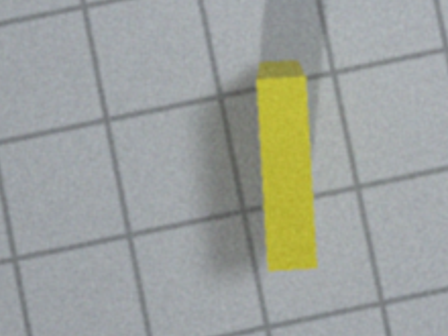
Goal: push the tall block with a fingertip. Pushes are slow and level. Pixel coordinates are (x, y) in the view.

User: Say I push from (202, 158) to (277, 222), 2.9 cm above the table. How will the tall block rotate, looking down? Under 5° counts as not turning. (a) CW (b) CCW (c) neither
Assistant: b
